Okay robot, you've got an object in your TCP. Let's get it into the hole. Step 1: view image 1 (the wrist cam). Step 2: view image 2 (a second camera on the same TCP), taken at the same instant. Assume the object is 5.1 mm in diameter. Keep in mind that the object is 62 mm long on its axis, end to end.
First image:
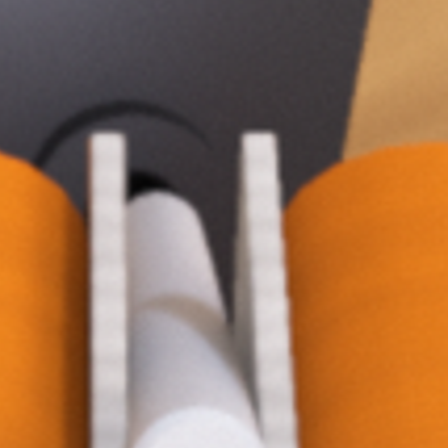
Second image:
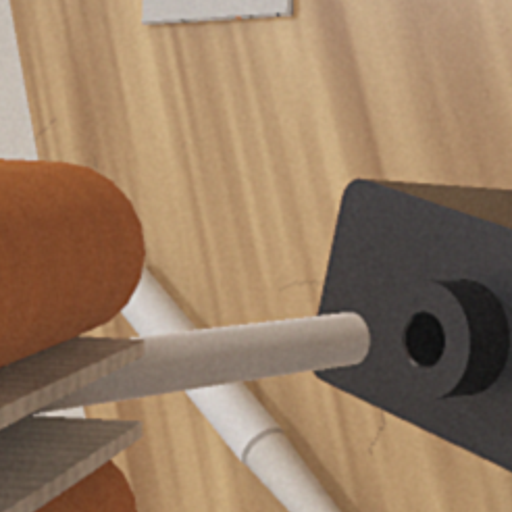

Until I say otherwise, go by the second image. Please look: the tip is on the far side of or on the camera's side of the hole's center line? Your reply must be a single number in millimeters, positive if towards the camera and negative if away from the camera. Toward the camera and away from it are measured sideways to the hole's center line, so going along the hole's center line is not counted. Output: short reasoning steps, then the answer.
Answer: Tip at (354, 338), hole at (423, 340)
Gap along the axis ≈ 9.8 mm
Pushed straight in, it lands at (419, 333)
Its miss has a component of 3.2 px away from the camera
Scale that way ≈ 7.09 px/mm
Offset = 3.2 / 7.09 = 0.5 mm
So: -0.5
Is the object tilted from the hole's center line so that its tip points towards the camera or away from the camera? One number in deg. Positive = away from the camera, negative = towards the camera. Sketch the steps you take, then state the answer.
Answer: Tip at (354, 338)
20 mm back along its center line: (187, 360)
If it were straight, that would be at (192, 348)
The difference has a component of 5.8 px away from the camera
At about 7.36 px/mm, that's 5.8 / 7.36 = 0.8 mm
Its tail end leans asin(0.8 / 20) = 2° that way, so its tip points towards the camera
So: -2
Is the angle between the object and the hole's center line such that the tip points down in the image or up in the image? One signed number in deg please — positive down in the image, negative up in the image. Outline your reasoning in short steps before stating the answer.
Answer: Tip at (354, 338)
20 mm back along its center line: (187, 360)
If it were straight, that would be at (192, 348)
The difference has a component of 11.5 px down in the image
At about 11.45 px/mm, that's 11.5 / 11.45 = 1.0 mm
Its tail end leans asin(1.0 / 20) = 3° that way, so its tip points up in the image
So: -3
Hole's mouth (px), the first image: (133, 218)
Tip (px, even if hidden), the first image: (156, 236)
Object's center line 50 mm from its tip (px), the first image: (187, 414)
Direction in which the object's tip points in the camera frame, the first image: [0.00, -0.10, 0.99]
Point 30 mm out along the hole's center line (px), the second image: (194, 356)
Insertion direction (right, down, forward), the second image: [0.59, 0.03, 0.80]
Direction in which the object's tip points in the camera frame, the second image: [0.62, -0.03, 0.78]
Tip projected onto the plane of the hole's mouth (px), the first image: (143, 208)
